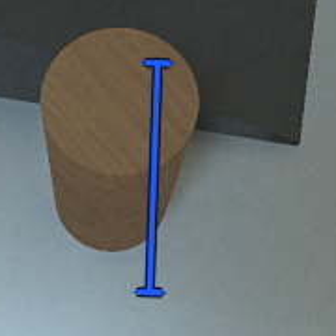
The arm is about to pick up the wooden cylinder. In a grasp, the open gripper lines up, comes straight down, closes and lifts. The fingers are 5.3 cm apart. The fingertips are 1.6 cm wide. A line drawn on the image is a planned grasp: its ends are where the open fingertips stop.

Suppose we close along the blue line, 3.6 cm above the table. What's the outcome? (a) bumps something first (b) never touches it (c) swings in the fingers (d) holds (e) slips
d
